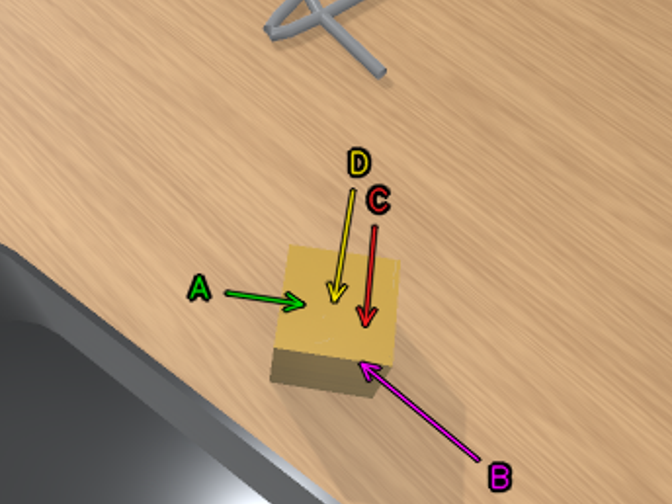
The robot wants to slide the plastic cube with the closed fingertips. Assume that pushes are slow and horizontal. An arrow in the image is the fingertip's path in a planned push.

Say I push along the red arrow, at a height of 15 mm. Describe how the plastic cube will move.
It slides, and turns clockwise by about 40° (seen from above).
